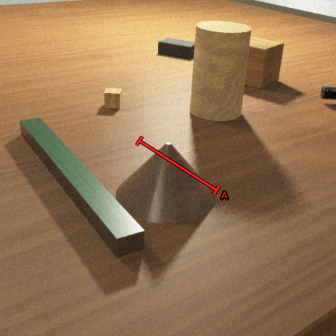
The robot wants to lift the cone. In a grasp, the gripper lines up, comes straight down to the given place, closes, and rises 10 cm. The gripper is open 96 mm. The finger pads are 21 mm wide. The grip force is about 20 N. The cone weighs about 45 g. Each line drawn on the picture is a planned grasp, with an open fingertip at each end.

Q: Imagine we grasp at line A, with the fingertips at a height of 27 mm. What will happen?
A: It slips out of the fingers as they lift.
